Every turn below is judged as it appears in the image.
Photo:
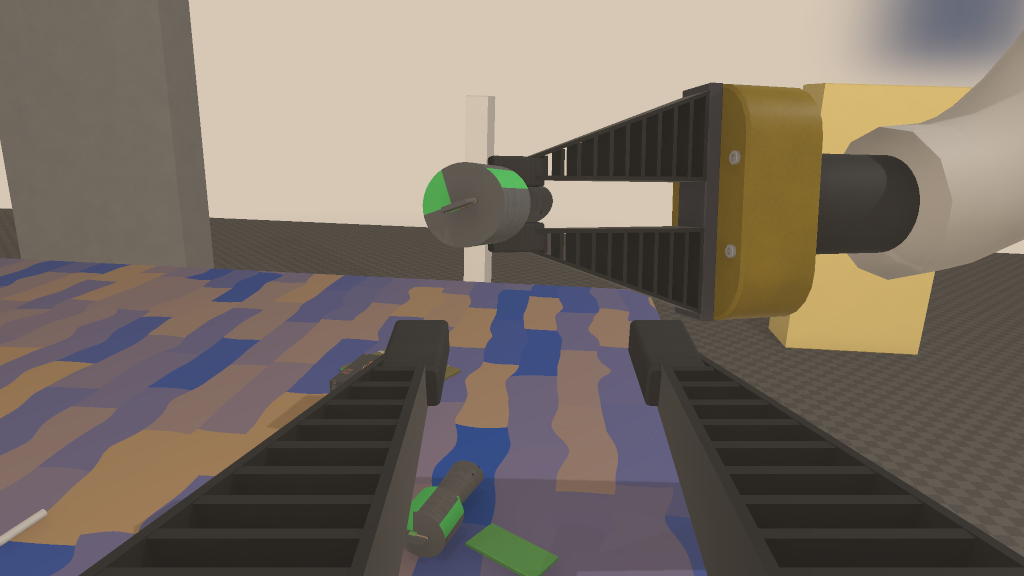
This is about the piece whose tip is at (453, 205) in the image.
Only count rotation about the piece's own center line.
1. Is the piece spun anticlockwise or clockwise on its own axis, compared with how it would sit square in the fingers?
Anticlockwise
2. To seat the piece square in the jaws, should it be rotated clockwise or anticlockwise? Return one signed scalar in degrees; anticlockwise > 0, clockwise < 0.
-18
